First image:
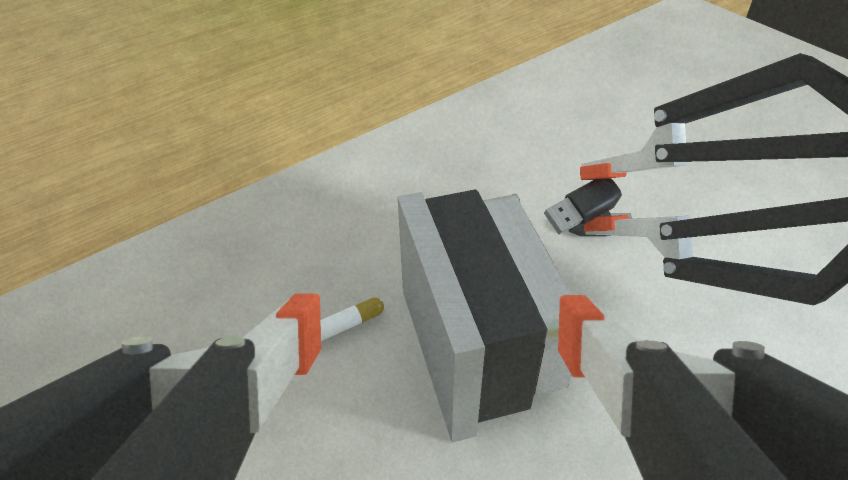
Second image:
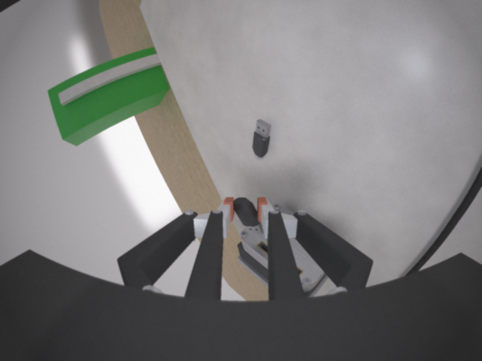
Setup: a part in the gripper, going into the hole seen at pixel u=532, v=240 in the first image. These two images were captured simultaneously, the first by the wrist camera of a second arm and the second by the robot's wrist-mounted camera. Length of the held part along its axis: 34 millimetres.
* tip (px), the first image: (552, 222)
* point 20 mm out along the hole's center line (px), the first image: (576, 231)
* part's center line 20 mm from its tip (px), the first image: (588, 202)
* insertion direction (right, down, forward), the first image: [-0.96, 0.20, -0.17]
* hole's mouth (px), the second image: (265, 247)
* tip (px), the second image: (257, 231)
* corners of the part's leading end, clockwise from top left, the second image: (251, 229), (264, 229), (262, 234), (249, 233)
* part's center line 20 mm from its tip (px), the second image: (247, 214)
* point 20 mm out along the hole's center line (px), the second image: (264, 233)
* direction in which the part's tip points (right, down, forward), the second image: [0.39, 0.78, 0.50]
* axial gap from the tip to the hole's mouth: 13.0 mm
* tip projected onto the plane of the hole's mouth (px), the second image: (258, 240)
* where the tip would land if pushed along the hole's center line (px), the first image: (524, 228)
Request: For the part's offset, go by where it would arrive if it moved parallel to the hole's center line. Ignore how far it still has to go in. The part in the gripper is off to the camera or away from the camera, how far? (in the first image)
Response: Away from the camera, 6.9 mm.
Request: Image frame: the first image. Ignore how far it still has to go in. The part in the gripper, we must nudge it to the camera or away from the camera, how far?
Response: To the camera, 6.9 mm.
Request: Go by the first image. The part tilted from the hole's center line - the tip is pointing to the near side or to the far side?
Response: near side
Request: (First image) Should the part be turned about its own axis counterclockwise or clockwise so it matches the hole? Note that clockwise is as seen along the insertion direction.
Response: clockwise
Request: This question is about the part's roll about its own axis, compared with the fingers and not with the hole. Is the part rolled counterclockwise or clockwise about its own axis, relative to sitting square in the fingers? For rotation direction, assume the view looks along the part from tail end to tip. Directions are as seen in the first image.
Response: clockwise
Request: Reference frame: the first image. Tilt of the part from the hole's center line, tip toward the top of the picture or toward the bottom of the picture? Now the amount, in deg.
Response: 16 degrees down
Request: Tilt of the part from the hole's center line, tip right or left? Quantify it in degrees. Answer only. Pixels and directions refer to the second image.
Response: 15 degrees right
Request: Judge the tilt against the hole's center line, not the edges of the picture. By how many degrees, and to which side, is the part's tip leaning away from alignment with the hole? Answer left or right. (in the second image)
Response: 15 degrees, right
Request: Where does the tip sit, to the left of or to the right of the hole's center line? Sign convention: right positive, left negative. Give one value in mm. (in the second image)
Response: -5.2
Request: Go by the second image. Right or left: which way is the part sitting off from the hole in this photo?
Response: left
